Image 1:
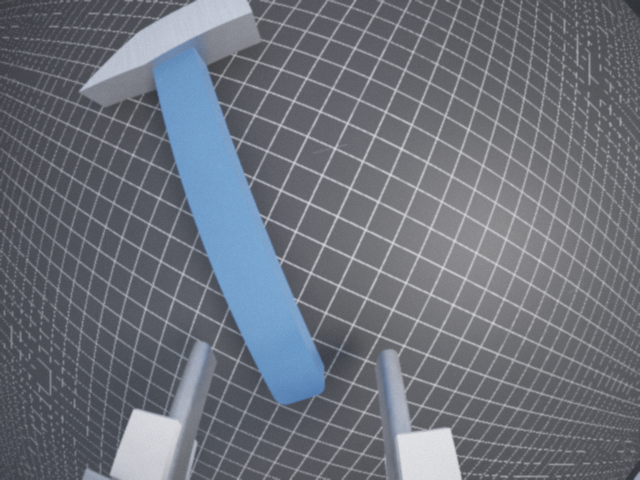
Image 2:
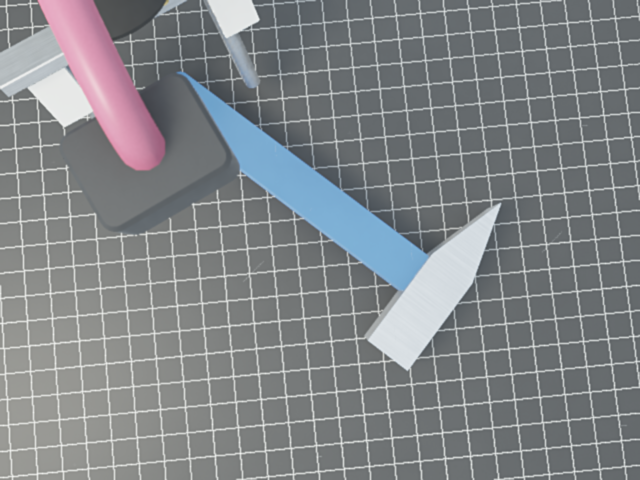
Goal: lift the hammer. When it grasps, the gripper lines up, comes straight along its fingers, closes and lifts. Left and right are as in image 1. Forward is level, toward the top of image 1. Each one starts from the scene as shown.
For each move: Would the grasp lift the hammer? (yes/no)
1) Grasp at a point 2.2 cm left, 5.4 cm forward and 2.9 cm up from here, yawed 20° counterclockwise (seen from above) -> no
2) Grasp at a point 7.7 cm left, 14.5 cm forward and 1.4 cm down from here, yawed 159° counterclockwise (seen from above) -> no
